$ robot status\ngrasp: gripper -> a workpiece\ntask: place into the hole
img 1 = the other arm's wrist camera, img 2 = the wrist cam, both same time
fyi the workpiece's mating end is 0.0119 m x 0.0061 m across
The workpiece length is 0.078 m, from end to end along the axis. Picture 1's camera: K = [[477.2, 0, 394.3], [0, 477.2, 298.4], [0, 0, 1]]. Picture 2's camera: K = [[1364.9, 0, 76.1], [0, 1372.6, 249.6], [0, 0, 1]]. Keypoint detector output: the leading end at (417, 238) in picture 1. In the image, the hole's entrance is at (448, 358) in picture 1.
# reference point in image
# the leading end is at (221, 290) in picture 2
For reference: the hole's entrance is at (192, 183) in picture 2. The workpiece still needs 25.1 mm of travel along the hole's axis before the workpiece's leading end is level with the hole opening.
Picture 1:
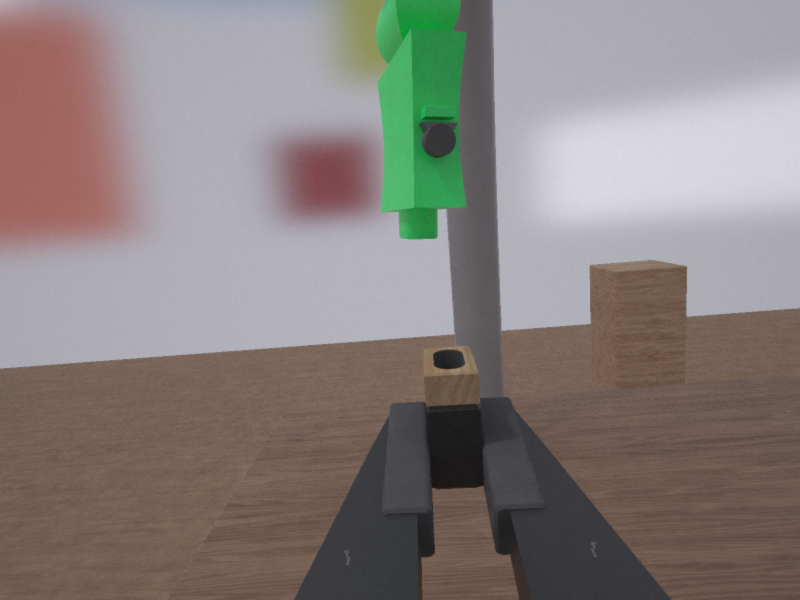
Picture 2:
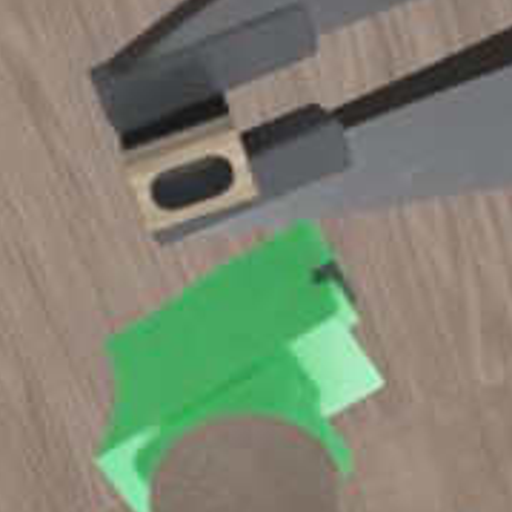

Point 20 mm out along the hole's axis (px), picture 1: (442, 262)
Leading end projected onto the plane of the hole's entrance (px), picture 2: (201, 211)

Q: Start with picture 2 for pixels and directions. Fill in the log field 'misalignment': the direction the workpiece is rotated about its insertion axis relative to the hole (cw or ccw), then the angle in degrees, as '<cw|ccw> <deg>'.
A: ccw 16

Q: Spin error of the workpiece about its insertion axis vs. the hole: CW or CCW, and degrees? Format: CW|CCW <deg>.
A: CCW 16

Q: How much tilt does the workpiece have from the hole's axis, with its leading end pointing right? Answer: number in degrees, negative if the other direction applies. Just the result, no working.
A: +3

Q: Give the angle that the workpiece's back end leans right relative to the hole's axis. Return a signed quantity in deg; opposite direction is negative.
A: -3
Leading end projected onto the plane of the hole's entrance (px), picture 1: (426, 359)

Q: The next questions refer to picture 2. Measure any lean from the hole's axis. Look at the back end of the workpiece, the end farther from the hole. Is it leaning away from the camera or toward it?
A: Toward it

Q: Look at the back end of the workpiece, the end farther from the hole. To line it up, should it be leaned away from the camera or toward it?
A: Away
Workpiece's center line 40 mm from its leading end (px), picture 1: (414, 17)

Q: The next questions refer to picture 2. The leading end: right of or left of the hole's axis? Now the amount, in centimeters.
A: 0.0 cm

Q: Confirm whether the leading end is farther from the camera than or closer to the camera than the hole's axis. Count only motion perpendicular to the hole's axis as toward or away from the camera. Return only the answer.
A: Farther

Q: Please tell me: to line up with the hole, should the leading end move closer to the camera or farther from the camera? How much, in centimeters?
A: Closer, 0.5 cm

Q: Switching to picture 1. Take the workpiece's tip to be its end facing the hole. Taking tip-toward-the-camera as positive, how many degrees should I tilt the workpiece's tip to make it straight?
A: -3 degrees

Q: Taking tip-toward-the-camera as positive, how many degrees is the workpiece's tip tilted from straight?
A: 3 degrees

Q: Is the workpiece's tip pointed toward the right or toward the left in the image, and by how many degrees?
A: Toward the left, 3°

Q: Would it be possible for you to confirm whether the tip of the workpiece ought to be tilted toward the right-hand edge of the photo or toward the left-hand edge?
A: It ought to be tilted toward the right-hand edge.
